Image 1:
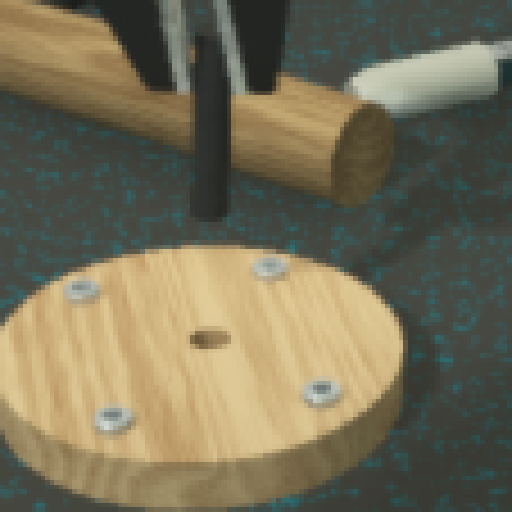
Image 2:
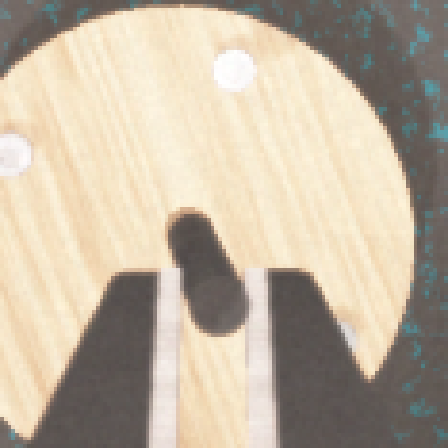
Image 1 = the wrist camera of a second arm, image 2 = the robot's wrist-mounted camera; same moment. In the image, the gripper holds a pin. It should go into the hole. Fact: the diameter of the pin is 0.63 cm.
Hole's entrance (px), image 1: [210, 338]
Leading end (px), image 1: [209, 213]
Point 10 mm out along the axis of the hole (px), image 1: [207, 287]
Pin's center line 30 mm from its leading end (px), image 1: [214, 46]
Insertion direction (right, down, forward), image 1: [0.03, 0.89, 0.46]
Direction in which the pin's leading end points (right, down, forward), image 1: [-0.03, 0.89, 0.46]
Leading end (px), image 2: [192, 238]
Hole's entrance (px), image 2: [188, 230]
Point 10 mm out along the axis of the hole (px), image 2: [189, 246]
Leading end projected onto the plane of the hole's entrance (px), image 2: [188, 204]
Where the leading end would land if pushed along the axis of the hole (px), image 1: [214, 327]
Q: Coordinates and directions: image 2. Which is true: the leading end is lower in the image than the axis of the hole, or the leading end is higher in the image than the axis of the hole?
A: Higher
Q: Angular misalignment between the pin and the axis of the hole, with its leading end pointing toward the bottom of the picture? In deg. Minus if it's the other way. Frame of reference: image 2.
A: 0.5
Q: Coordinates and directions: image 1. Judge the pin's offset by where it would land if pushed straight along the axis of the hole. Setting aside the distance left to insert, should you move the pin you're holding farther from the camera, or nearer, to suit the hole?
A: Nearer
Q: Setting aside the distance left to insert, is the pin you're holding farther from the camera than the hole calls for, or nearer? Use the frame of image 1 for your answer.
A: Farther
